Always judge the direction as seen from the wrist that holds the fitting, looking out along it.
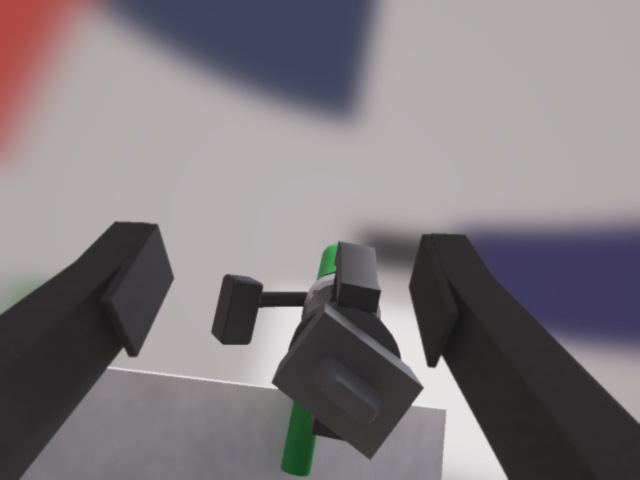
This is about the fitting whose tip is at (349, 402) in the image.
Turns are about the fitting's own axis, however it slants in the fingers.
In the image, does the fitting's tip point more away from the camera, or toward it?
toward
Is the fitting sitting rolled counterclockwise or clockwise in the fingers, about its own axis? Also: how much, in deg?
26° counterclockwise
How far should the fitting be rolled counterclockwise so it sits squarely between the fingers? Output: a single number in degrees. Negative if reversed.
-26
